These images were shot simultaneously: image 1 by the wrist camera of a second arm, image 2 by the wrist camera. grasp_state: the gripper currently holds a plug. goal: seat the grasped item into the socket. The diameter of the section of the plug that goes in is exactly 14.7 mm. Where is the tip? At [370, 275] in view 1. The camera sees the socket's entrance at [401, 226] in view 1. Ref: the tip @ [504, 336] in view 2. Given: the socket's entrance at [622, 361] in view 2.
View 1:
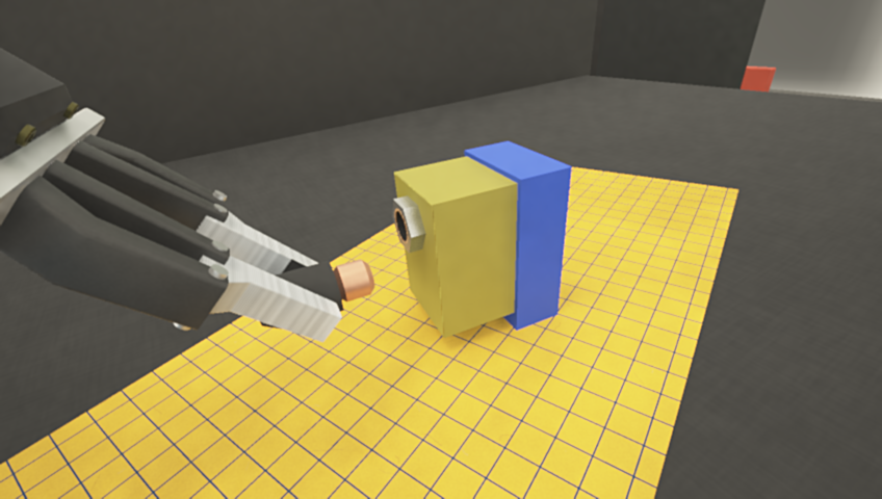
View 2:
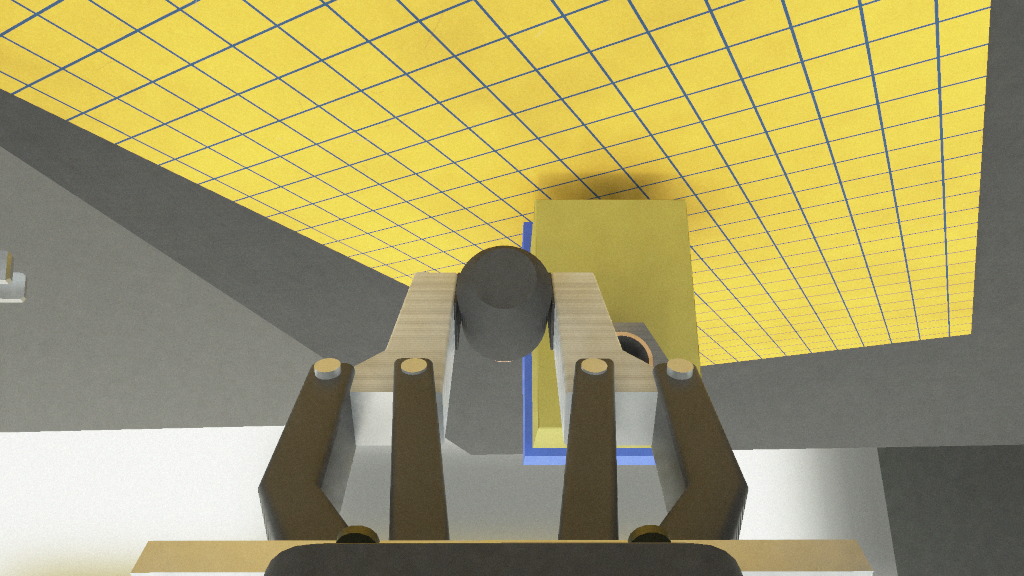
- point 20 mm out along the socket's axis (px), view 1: [361, 236]
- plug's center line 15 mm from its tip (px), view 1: [333, 286]
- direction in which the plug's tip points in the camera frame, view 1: [0.91, -0.27, 0.32]
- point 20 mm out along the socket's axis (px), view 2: [634, 342]
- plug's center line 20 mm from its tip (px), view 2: [504, 312]
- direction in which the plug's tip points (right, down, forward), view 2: [-0.01, 0.33, 0.94]
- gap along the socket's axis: 25 mm
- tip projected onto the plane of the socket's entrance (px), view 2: [504, 360]
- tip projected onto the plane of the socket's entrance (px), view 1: [429, 258]

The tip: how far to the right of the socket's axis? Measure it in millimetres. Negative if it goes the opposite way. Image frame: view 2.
-34

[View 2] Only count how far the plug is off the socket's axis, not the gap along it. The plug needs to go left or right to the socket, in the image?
Right

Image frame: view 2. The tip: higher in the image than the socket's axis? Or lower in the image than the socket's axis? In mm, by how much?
0 mm

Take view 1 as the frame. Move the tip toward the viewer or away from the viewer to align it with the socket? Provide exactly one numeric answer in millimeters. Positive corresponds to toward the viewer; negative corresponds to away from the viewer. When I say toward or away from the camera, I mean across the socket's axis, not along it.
-30
